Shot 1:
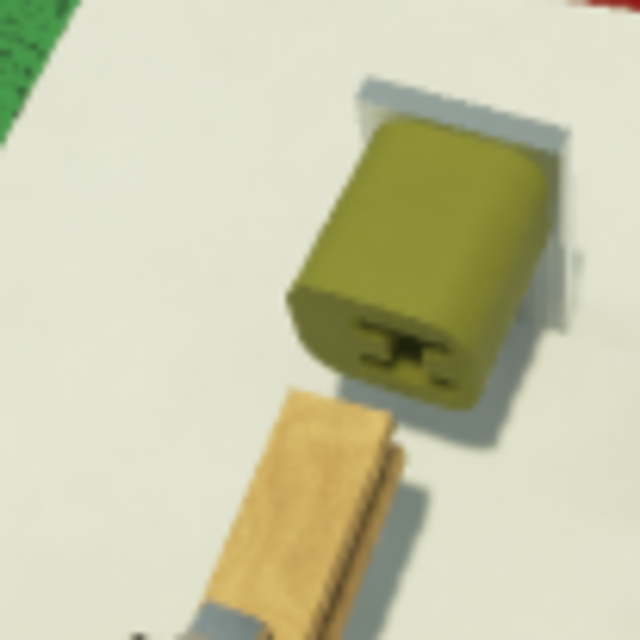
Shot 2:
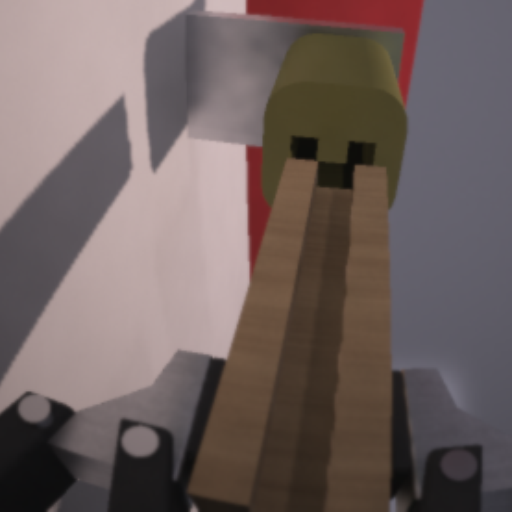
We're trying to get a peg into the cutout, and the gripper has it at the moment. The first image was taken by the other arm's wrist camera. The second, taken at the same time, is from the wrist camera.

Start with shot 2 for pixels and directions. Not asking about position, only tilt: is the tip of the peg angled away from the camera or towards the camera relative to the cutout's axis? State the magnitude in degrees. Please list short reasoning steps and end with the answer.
If it were straight, the peg would be seen about 35° from end-on
It's seen about 38° from end-on
Its back end leans 38 - 35 = 3° away from the camera, so its tip points towards the camera
So: towards, 3°

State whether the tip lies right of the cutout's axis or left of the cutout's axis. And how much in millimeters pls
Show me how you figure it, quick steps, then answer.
Tip at (333, 202), cutout at (329, 175)
Gap along the axis ≈ 18.9 mm
Pushed straight in, it lands at (334, 162)
Its miss has a component of 4.4 px right
Scale that way ≈ 3.66 px/mm
Offset = 4.4 / 3.66 = 1.2 mm
So: right, 1.2 mm

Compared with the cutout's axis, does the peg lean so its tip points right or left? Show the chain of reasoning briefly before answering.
Tip at (333, 202)
50 mm back along its center line: (308, 387)
If it were straight, that would be at (323, 382)
The difference has a component of 15.1 px left
At about 6.48 px/mm, that's 15.1 / 6.48 = 2.3 mm
Its back end leans asin(2.3 / 50) = 3° that way, so its tip points right
So: right

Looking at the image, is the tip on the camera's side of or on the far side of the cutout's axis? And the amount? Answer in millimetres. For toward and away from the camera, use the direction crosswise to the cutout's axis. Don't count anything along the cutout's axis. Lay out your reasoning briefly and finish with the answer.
Shot 2: tip at (333, 202), cutout at (329, 175)
Shot 1: tip at (350, 423), cutout at (404, 358)
Let g be the gap along the axis, d the offset away from shot 2's camera, and s the offset to the right in shot 2
s ≈ 1.2 mm
In shot 2 it looks 6.3 mm out along the axis: 0.53 g + 0.85 d - 0.01 s = 6.3
In shot 1 it looks 17.3 mm out along the axis: 0.91 g - 0.15 d - 0.39 s = 17.3
Solving: g = 18.8 mm, d = -4.3 mm
So: camera's side, 4.3 mm
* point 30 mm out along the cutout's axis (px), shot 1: (349, 477)
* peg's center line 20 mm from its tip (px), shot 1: (316, 508)
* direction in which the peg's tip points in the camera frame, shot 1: [0.29, -0.82, 0.49]
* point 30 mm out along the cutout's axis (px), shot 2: (325, 246)
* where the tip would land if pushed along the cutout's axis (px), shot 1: (385, 350)

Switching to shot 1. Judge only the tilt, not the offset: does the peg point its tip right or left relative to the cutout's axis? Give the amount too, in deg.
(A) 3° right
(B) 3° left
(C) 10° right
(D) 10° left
B

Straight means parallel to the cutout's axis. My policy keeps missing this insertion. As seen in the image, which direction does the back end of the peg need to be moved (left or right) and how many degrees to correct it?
Left, 3 degrees
